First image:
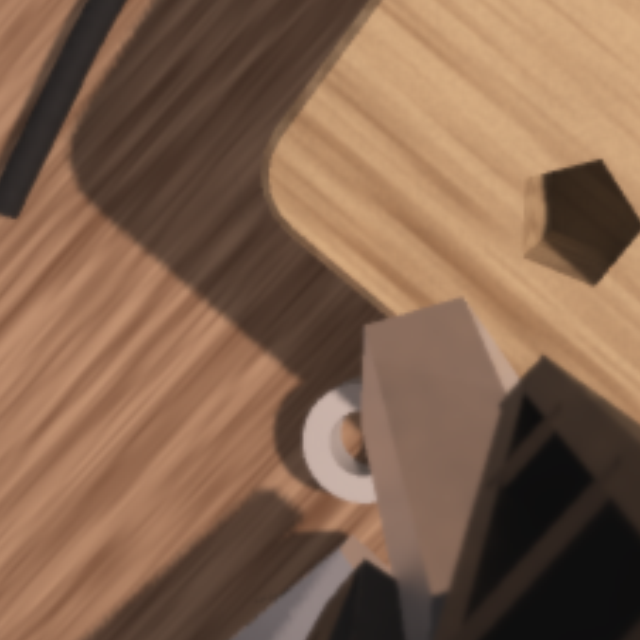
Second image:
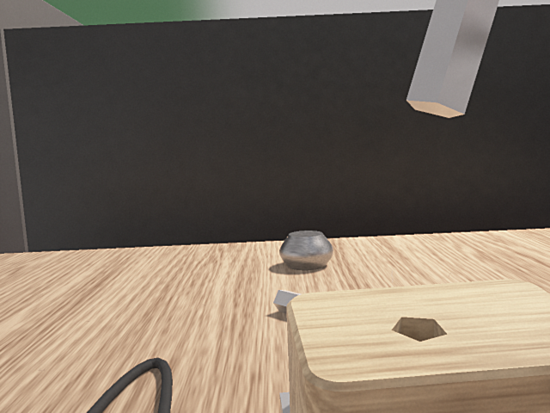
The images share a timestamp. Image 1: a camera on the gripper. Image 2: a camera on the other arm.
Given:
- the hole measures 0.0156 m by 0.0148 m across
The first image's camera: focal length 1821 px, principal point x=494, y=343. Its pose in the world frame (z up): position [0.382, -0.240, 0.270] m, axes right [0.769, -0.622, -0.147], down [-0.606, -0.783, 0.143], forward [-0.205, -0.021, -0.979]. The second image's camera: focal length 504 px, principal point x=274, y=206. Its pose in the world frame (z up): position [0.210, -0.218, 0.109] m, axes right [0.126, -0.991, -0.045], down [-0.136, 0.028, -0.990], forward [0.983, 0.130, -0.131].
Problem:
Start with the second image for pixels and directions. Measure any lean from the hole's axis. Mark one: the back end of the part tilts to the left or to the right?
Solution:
right
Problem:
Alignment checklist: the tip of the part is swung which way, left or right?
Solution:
left
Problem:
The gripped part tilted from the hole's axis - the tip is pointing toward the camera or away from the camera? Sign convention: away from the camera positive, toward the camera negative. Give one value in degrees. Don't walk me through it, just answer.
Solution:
-15
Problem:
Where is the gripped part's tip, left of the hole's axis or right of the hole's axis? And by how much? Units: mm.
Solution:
2 mm right
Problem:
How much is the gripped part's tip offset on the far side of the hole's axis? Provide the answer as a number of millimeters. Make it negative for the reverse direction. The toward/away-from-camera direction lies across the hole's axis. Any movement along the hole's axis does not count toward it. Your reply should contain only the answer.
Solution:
-4
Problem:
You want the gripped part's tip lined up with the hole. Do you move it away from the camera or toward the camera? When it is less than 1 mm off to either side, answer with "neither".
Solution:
Away
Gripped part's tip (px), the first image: x=432, y=375
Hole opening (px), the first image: x=577, y=221
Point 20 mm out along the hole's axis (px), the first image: x=546, y=250
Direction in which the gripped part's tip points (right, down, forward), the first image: [-0.14, -0.31, 0.94]
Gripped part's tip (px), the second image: x=434, y=109
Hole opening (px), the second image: x=418, y=328
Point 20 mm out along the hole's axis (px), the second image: x=420, y=263
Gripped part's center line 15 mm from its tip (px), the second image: x=451, y=51
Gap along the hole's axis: 63 mm
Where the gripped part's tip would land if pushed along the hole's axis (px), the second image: x=425, y=334
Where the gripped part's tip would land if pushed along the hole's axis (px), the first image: x=559, y=250
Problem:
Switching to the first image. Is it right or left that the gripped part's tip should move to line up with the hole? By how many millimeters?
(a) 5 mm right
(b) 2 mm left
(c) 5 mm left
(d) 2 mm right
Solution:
d
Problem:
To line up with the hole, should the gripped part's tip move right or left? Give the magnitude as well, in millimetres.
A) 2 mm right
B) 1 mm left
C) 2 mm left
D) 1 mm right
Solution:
A
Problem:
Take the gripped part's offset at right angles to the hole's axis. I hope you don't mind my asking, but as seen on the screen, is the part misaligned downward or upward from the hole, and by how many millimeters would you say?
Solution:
Downward, 4 mm
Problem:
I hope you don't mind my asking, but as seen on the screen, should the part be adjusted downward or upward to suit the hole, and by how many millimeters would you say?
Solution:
Upward, 4 mm
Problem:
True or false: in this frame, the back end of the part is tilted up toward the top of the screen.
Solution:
False
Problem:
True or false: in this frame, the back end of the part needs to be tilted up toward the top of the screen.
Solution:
True
